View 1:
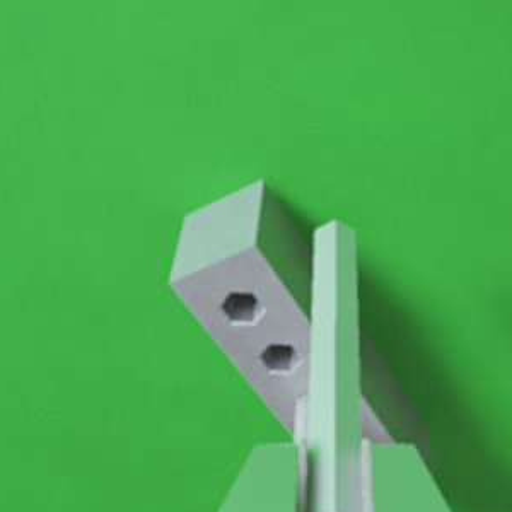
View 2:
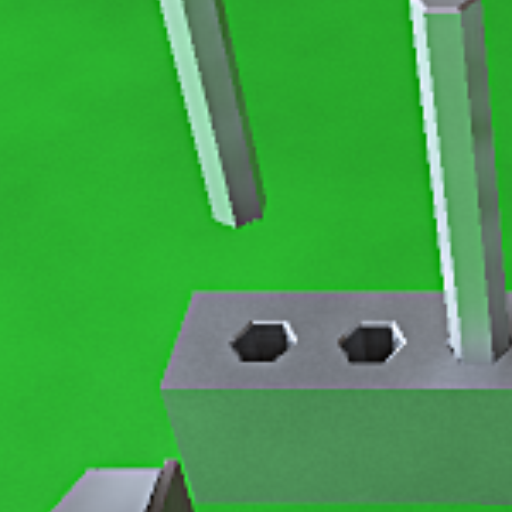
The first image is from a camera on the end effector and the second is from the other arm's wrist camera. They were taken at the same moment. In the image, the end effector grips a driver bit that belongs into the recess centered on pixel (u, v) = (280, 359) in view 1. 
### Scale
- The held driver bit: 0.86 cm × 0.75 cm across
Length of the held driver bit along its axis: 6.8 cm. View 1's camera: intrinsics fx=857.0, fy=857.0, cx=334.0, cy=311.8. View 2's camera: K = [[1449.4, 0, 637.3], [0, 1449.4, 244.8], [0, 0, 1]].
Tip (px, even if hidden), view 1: [335, 238]
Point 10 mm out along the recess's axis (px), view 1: [277, 391]
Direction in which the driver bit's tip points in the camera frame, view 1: [0.00, -0.63, 0.78]
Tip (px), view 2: [241, 212]
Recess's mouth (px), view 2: [371, 341]
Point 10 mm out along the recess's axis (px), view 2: [362, 290]
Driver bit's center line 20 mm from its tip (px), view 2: [217, 108]
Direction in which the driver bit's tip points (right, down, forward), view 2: [0.00, 0.76, 0.65]
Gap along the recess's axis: 2.6 mm
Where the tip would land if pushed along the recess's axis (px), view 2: [244, 225]
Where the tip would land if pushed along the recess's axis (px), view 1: [335, 230]
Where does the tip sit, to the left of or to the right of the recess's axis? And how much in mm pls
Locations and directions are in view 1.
10.0 mm right
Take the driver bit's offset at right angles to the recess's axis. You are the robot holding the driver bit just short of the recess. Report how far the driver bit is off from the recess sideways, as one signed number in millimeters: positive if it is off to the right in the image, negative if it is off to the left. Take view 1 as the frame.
+10.0 mm
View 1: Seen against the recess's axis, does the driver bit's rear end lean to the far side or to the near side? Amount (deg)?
0.0°
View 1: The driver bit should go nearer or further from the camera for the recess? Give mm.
Further, 34.1 mm.
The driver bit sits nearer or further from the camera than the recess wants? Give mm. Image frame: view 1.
Nearer, 34.1 mm.
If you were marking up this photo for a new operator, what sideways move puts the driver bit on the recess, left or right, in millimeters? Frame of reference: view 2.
Right, 15.0 mm
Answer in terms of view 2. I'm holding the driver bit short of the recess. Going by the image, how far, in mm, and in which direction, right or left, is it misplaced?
15.0 mm, left
